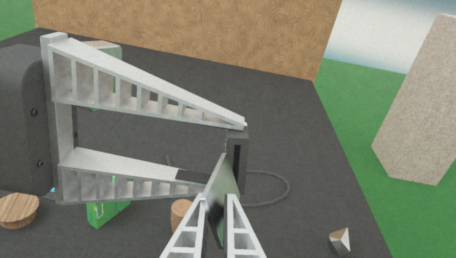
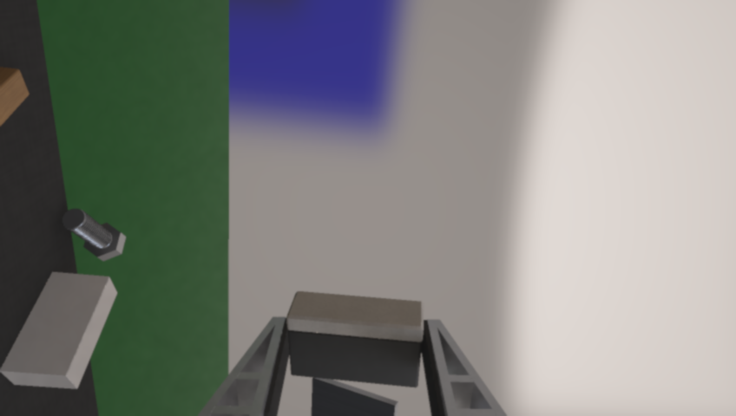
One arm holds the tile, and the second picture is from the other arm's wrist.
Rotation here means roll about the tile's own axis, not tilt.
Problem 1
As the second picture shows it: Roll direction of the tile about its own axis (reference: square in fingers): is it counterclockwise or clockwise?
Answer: clockwise
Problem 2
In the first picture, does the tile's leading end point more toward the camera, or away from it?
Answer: away
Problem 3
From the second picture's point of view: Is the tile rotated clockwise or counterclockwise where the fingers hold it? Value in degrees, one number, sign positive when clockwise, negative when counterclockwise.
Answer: 19
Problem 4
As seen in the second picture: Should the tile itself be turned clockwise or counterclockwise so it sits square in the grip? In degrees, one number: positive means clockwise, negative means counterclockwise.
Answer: -19
